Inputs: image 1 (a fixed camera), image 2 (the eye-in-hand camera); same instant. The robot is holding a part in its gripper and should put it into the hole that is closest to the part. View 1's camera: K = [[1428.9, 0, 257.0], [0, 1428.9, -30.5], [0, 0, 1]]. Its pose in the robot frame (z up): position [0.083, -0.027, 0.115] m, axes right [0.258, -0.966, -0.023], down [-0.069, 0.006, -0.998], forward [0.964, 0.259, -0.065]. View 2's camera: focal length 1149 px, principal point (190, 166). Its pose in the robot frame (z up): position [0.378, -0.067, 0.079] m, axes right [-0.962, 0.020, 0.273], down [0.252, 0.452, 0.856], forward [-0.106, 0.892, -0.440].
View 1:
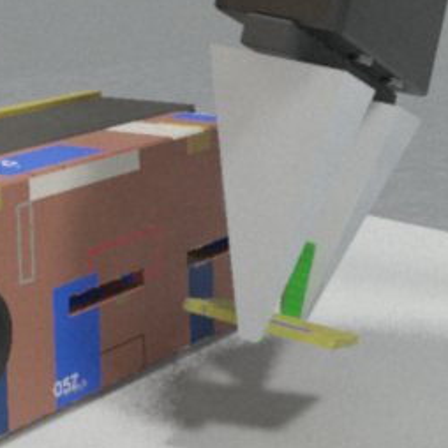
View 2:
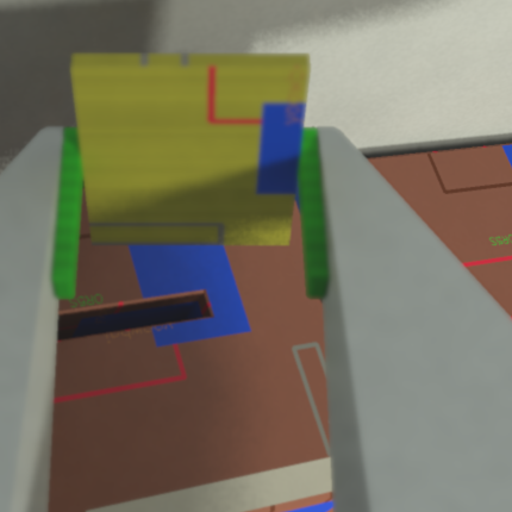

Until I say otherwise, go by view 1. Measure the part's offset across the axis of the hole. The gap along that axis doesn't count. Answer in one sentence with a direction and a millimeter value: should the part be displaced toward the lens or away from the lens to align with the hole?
It should be displaced 1.6 mm away from the lens.
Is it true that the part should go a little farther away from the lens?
Yes
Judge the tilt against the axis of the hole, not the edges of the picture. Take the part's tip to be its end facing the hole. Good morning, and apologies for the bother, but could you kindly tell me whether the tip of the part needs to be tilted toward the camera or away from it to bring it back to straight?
Away
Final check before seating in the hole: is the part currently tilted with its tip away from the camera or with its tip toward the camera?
It is tilted with its tip 17° toward the camera.
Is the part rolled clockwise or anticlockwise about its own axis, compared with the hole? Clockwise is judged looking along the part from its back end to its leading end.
Clockwise
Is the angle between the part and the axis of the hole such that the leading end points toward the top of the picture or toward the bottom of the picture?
Up
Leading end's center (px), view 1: (201, 303)
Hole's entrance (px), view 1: (108, 291)
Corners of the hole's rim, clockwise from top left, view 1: (69, 298), (144, 269), (144, 285), (70, 315)
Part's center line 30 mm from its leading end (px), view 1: (336, 339)
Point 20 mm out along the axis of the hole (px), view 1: (180, 304)
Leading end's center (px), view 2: (190, 239)
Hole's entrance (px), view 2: (125, 316)
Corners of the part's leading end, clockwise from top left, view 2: (93, 232), (288, 232), (288, 246), (92, 246)
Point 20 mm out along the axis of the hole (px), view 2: (163, 252)
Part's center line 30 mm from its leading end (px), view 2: (190, 73)
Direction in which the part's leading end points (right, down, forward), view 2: [0.00, 0.61, 0.79]
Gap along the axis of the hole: 26.5 mm
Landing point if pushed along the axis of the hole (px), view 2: (135, 325)
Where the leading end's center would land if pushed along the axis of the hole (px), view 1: (104, 285)
